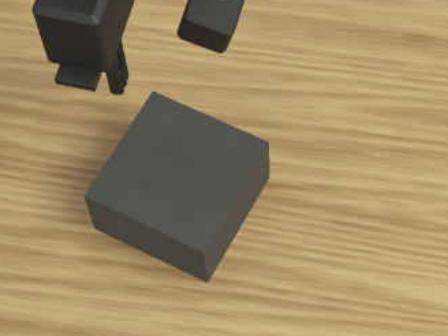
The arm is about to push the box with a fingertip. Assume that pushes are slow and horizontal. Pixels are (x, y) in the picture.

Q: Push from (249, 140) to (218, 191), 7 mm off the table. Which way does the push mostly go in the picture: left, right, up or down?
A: down

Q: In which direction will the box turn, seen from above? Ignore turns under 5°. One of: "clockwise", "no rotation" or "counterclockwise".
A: clockwise
